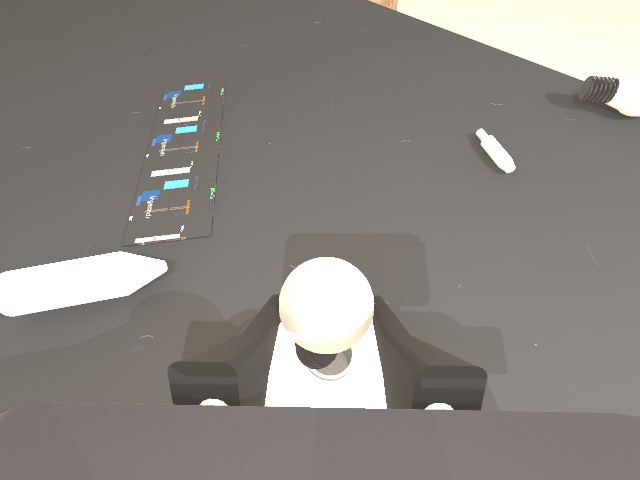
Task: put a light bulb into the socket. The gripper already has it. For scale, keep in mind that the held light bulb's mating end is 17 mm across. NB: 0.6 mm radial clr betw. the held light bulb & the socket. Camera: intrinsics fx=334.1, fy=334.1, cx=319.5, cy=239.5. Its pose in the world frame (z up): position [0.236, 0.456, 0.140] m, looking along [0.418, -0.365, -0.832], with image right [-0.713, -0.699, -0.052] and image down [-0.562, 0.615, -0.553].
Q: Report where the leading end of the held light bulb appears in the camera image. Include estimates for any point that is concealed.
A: (316, 348)
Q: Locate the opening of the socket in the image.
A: (329, 352)
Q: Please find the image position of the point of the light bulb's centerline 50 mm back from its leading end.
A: (332, 279)
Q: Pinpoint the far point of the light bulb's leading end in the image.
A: (318, 330)
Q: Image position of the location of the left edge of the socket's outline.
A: (307, 349)
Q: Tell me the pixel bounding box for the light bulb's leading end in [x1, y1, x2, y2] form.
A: [296, 329, 335, 368]
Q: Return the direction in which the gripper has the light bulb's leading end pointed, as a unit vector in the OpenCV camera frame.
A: [-0.10, 0.63, 0.77]
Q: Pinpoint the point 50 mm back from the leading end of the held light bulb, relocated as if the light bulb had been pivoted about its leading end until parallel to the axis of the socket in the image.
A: (319, 281)
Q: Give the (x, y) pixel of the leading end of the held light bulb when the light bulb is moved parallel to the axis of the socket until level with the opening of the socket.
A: (315, 354)
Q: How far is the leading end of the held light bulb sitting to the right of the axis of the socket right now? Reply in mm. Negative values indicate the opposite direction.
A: -6
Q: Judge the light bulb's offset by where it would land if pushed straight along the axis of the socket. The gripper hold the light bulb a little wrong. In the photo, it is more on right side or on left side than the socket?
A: Left side
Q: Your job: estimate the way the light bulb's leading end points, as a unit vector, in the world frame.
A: [0.03, 0.18, -0.98]
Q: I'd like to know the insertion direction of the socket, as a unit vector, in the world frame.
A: [0.00, 0.12, -0.99]
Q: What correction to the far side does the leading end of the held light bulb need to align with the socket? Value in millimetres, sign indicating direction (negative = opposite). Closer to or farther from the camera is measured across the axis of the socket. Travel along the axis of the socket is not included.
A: +1
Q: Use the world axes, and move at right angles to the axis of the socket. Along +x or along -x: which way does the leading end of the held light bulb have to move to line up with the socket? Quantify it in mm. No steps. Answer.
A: -x, 4 mm
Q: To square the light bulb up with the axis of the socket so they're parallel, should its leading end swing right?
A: yes
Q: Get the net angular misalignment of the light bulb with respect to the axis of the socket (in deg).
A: 4°
